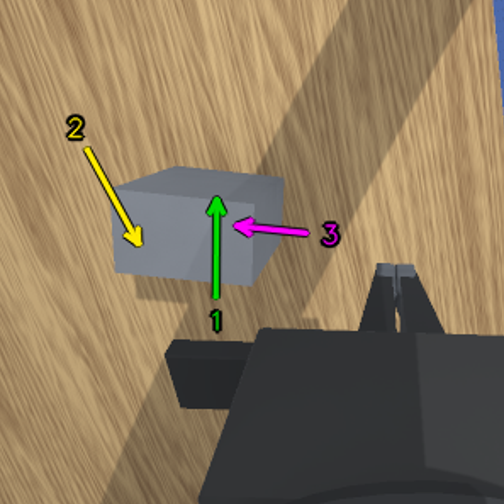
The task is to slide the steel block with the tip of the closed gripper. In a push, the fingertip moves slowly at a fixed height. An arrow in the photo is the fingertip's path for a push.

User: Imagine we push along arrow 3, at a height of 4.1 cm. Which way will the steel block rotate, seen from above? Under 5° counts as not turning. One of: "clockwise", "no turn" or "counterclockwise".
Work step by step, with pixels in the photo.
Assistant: The push goes from (306, 233) to (237, 225).
In the photo, it goes mostly left.
The center of mass is at (209, 219). Projected to the push's height, it's at (205, 222).
The push's line passes through the center of mass.
Pushing left, through the center of mass, slides it with almost no turn.
Answer: no turn
